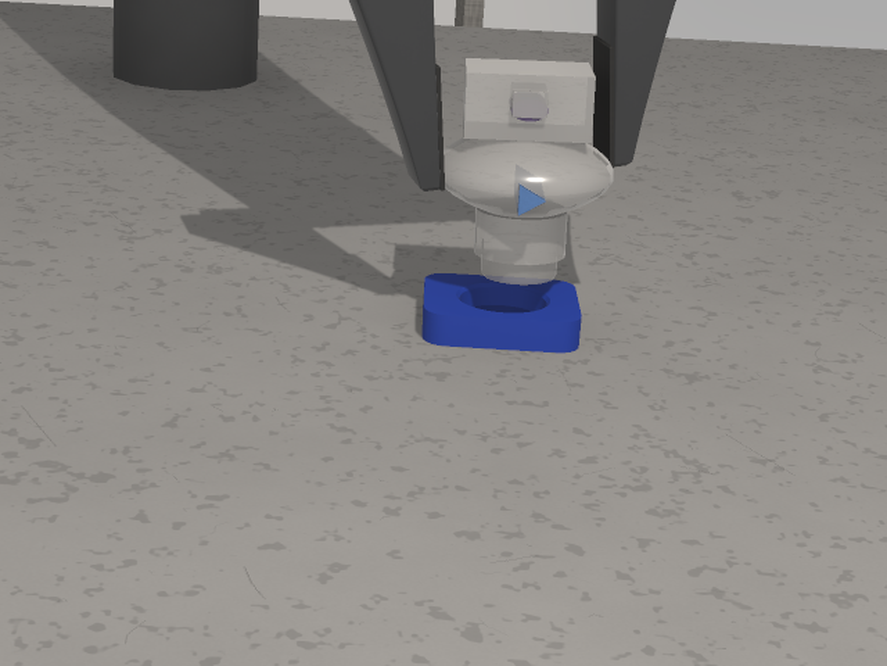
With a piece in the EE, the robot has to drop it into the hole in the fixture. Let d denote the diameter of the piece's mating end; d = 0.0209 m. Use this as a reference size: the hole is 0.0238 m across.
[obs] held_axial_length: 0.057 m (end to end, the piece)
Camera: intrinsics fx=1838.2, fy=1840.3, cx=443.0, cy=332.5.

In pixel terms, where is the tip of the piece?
[518, 274]

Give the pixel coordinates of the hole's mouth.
[503, 297]

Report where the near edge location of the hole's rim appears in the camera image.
[502, 311]

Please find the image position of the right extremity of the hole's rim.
[546, 300]

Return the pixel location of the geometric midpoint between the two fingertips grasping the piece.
[520, 172]

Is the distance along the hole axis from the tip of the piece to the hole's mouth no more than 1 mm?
No

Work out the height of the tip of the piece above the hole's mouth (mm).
4.5 mm

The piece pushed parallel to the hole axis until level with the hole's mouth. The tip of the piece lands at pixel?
[517, 290]

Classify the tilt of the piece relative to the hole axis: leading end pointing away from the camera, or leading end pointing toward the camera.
Toward

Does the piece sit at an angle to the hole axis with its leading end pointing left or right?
Right

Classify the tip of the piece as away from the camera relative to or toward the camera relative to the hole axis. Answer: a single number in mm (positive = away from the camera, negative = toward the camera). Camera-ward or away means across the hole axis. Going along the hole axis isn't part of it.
7.2

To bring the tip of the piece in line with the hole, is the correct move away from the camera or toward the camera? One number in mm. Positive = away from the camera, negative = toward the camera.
-7.2

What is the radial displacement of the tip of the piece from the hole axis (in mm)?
8.1 mm
